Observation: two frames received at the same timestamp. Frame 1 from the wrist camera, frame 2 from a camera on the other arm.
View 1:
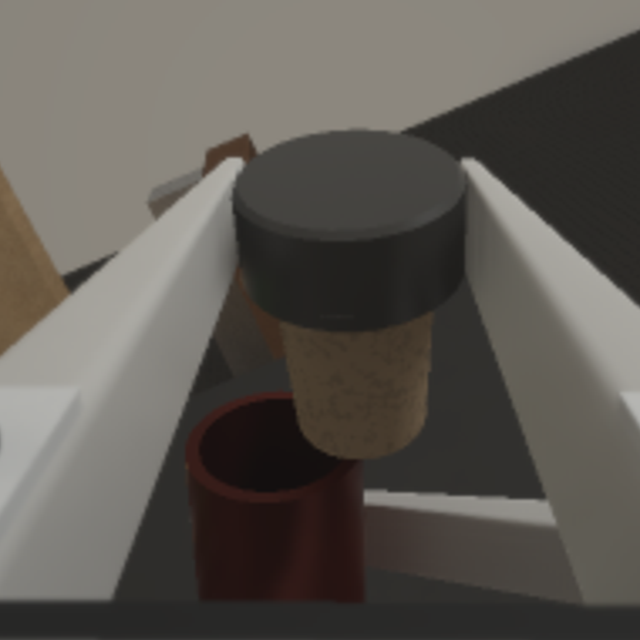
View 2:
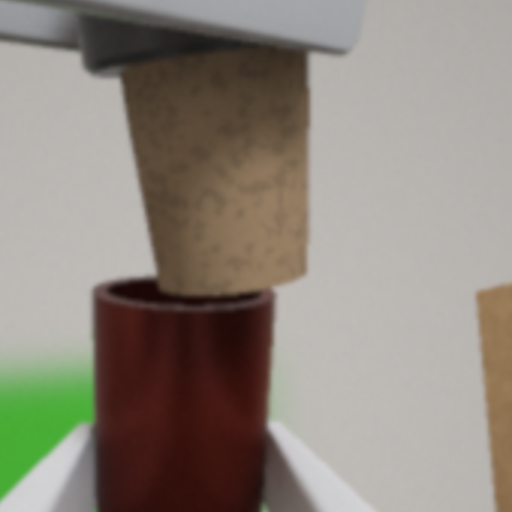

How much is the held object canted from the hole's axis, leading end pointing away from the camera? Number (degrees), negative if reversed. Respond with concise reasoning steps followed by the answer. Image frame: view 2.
If it were straight, the held object would be seen about 81° from end-on
It's seen about 79° from end-on
Its back end leans 81 - 79 = 2° towards the camera, so its leading end points away from the camera
Answer: 2
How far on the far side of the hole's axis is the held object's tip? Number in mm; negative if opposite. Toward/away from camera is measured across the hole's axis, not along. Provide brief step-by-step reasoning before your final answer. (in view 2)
View 2: leading end at (232, 277), hole at (184, 290)
View 1: leading end at (361, 412), hole at (274, 441)
Let g be the gap along the axis, d the offset away from view 2's camera, and s the offset to the right in view 2
s ≈ 7.4 mm
In view 2 it looks 2.0 mm out along the axis: 0.98 g + 0.18 d - 0.01 s = 2.0
In view 1 it looks 14.8 mm across the axis (right is positive): -0.86 d + 0.51 s = 14.8
Solving: g = 4.5 mm, d = -12.8 mm
Answer: -12.8
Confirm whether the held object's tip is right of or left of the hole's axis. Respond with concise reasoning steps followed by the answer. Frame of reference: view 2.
Leading end at (232, 277), hole at (184, 290)
Gap along the axis ≈ 4.4 mm
Pushed straight in, it lands at (231, 308)
Its miss has a component of 47.6 px right
Scale that way ≈ 6.48 px/mm
Offset = 47.6 / 6.48 = 7.3 mm
Answer: Right
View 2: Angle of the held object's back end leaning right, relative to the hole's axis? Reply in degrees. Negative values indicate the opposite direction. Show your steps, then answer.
Leading end at (232, 277)
30 mm back along its center line: (212, 49)
If it were straight, that would be at (242, 48)
The difference has a component of 30.7 px left
At about 7.64 px/mm, that's 30.7 / 7.64 = 4.0 mm
Its back end leans asin(4.0 / 30) = 8° that way, so its leading end points right
Answer: -8
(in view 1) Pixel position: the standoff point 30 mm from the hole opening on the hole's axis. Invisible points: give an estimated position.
(266, 280)
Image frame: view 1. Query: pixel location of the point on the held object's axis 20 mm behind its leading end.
(355, 315)
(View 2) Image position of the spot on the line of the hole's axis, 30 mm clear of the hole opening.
(188, 90)
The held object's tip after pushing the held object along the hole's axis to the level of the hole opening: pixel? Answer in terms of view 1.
(362, 434)
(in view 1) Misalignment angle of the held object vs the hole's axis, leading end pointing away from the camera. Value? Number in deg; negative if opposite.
7
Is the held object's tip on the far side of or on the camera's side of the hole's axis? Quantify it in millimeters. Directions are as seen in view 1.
0.7 mm to the far side
